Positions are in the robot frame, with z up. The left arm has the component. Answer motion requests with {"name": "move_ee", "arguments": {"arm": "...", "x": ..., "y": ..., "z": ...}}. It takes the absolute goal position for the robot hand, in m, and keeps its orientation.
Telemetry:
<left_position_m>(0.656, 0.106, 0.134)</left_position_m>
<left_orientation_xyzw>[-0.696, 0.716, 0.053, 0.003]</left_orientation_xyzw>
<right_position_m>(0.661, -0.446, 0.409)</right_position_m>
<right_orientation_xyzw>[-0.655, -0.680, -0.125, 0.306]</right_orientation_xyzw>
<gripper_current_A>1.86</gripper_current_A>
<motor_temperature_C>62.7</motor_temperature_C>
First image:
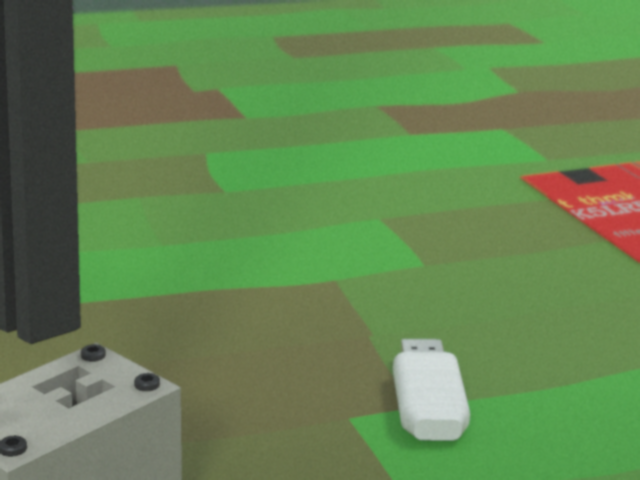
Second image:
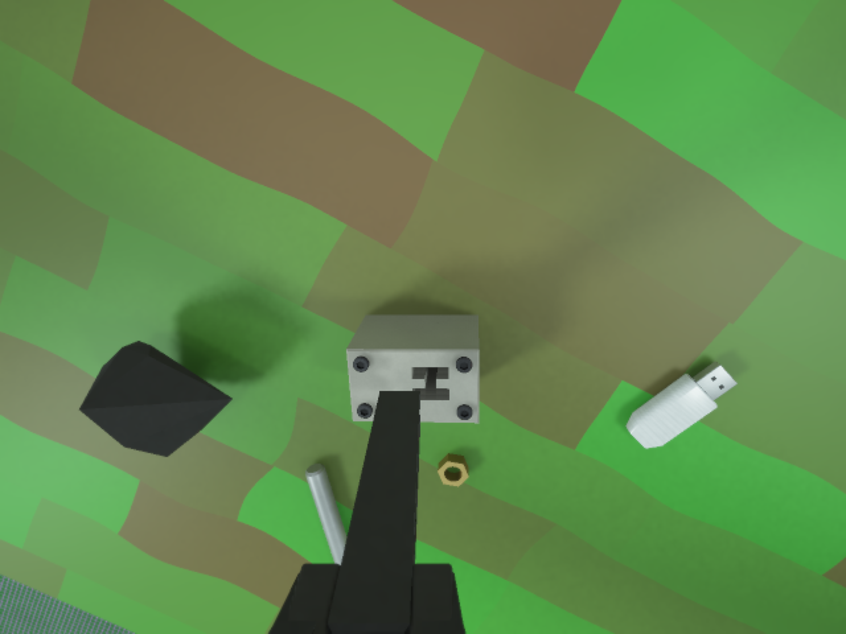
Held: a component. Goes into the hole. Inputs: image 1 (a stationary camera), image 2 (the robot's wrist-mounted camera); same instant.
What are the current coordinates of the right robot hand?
(0.661, -0.446, 0.409)

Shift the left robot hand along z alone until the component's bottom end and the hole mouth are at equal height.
{"name": "move_ee", "arguments": {"arm": "left", "x": 0.656, "y": 0.106, "z": 0.116}}
